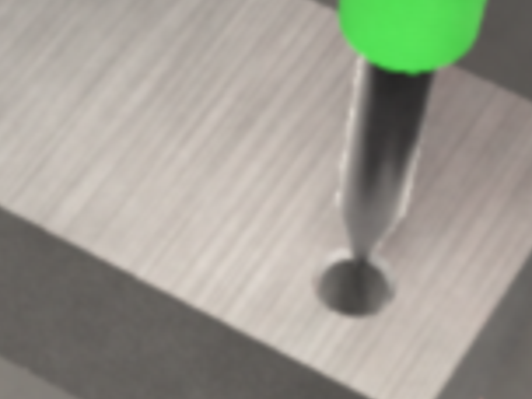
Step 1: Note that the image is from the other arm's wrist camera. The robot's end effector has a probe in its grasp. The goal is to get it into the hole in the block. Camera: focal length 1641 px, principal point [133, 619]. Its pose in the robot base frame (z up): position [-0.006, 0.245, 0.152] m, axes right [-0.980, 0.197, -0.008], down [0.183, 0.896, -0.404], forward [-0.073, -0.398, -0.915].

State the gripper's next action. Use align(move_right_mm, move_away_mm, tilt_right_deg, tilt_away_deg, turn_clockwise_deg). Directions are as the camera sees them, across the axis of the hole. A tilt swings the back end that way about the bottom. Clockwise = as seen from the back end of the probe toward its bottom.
align(0.0, 0.2, 0, 0, 0)
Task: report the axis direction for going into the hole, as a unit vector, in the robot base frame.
[0.00, 0.00, -1.00]
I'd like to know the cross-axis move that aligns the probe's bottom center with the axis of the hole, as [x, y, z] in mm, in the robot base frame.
[-0.1, -0.2, 0.0]
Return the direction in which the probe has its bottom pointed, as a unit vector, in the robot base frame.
[0.00, 0.00, -1.00]
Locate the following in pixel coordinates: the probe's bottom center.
[358, 264]
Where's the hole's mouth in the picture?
[354, 282]
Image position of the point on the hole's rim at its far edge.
[360, 254]
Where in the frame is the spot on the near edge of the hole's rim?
[348, 311]
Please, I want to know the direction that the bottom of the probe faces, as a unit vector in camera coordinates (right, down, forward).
[0.00, 0.41, 0.91]
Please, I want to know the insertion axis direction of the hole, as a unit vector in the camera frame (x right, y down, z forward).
[0.01, 0.40, 0.91]
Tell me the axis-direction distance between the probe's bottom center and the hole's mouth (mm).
3.0 mm
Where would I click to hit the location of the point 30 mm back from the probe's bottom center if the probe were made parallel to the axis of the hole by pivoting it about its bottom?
[407, 15]
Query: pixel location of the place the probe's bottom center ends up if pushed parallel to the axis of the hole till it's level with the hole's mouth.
[354, 284]
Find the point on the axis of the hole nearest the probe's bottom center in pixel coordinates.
[358, 263]
